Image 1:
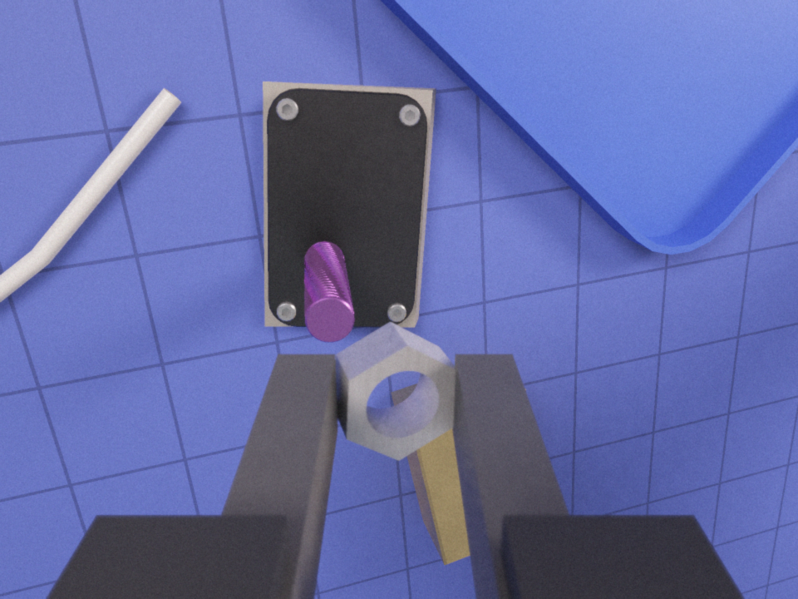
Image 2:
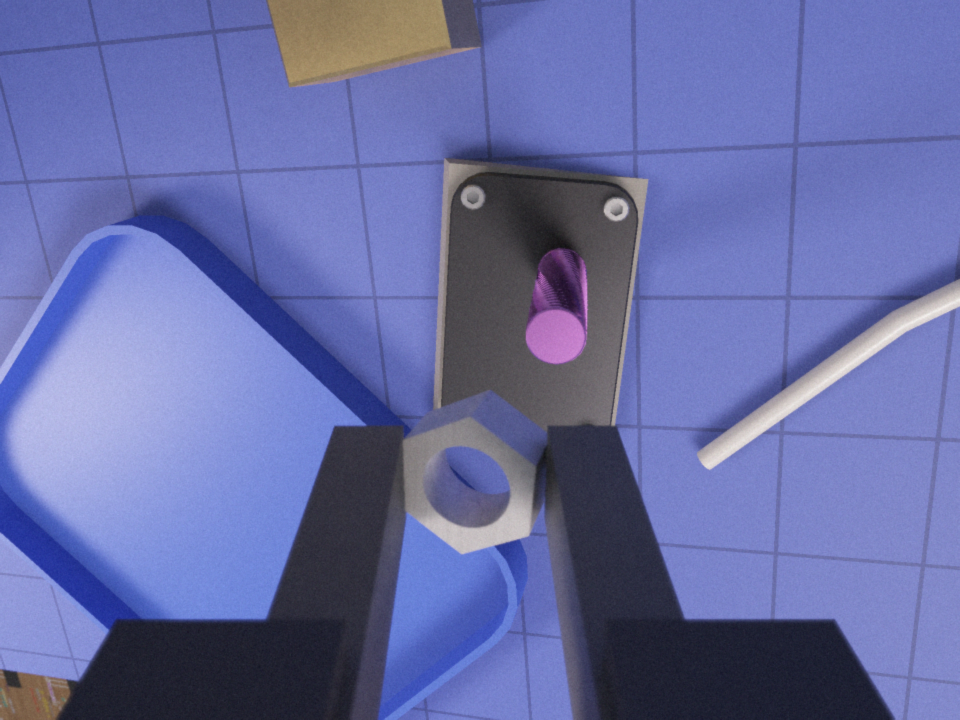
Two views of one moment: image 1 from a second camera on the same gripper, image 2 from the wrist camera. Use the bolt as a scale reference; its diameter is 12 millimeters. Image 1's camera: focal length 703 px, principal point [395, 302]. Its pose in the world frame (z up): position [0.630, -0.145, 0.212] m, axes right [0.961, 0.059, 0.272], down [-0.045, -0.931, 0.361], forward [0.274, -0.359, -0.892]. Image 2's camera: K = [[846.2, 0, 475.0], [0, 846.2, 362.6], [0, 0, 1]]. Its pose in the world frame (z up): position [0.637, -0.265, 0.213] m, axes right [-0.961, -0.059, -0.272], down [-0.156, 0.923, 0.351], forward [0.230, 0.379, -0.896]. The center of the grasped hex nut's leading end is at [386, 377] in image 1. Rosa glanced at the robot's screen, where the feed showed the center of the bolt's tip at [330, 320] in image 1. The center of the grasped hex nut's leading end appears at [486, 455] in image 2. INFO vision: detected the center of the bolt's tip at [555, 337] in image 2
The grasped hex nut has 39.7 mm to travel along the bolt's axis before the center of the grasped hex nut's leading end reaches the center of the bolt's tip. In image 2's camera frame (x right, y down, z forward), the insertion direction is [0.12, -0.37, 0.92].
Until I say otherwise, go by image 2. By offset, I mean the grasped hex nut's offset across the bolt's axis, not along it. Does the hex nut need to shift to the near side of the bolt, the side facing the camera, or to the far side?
near
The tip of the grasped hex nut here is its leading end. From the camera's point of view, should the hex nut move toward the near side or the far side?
Toward the near side.
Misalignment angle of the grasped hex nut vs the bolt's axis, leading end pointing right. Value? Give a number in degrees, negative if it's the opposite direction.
9.9
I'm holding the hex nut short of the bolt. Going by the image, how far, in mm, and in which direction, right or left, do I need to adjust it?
8.2 mm, right
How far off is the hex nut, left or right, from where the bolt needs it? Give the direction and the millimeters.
8.2 mm left
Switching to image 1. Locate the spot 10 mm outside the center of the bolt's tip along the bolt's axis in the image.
[331, 338]
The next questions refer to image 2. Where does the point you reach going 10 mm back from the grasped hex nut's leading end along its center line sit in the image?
[466, 487]
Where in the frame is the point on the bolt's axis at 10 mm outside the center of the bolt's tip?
[553, 356]
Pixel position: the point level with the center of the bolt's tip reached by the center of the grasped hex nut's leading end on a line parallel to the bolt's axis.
[508, 359]
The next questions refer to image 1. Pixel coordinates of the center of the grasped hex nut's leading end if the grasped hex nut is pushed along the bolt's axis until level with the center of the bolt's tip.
[367, 298]
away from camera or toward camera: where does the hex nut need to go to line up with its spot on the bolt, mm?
away from camera, 4.0 mm
